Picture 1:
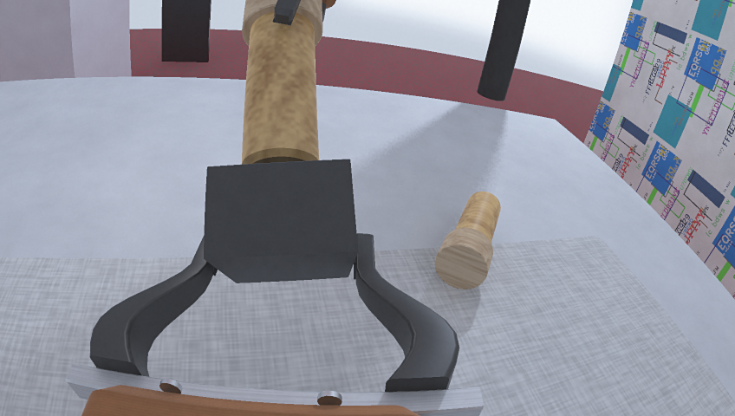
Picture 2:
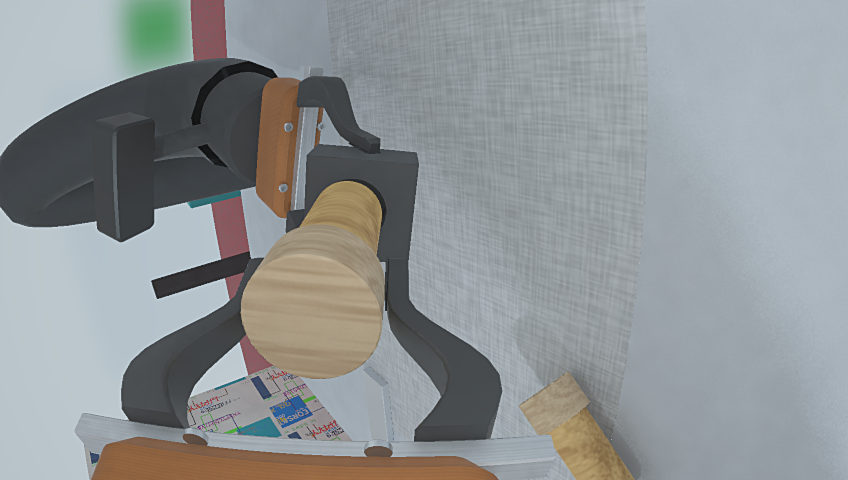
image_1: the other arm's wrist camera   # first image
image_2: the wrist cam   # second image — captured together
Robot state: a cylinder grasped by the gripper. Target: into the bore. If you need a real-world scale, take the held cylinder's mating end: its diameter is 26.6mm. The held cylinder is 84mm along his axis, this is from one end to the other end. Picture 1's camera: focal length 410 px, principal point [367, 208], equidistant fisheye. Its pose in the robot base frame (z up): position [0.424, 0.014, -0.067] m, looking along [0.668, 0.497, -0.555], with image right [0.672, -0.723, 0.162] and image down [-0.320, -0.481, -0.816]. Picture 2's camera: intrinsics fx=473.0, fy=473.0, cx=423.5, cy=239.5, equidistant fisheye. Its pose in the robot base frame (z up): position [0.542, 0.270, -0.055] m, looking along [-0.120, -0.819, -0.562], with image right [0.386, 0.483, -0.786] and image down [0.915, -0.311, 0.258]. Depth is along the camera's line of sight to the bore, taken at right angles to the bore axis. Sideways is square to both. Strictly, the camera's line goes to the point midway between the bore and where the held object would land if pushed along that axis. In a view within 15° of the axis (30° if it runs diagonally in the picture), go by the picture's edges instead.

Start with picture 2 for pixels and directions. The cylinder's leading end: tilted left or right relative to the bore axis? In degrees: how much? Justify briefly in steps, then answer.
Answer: Leading end at [348, 212]
50 mm back along its center line: [329, 264]
If it were straight, that would be at [330, 264]
The difference has a component of 0.7 px left
At about 3.4 px/mm, that's 0.7 / 3.4 = 0.2 mm
Its rear end leans asin(0.2 / 50) = 0° that way
Answer: 0°

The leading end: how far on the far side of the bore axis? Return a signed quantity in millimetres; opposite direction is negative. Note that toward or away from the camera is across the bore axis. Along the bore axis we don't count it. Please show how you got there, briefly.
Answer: Picture 2: leading end at [348, 212], bore at [352, 211]
Picture 1: leading end at [280, 171], bore at [283, 187]
Let g be the gap along the axis, d the offset away from picture 2's camera, and s the offset to the right in picture 2
s ≈ -1.5 mm
In picture 2 it looks 1.1 mm out along the axis: 0.31 g + 0.95 d + 0.01 s = 1.1
In picture 1 it looks 5.5 mm out along the axis: 0.93 g + 0.12 d - 0.35 s = 5.5
Solving: g = 5.4 mm, d = -0.6 mm
Answer: -0.6

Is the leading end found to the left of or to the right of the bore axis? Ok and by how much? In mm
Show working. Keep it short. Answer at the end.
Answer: Leading end at [348, 212], bore at [352, 211]
Gap along the axis ≈ 5.5 mm
Pushed straight in, it lands at [349, 208]
Its miss has a component of 3.7 px left
Scale that way ≈ 2.47 px/mm
Offset = 3.7 / 2.47 = 1.5 mm
Answer: Left, 1.5 mm
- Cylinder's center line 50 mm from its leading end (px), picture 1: [281, 56]
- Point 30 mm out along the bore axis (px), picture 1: [283, 111]
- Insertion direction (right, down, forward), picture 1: [0.09, 0.94, -0.32]
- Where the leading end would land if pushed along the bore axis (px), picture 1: [280, 186]

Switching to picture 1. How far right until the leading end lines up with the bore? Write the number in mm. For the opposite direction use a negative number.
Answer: +1.0

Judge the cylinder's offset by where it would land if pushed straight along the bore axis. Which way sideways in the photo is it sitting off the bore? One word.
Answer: left
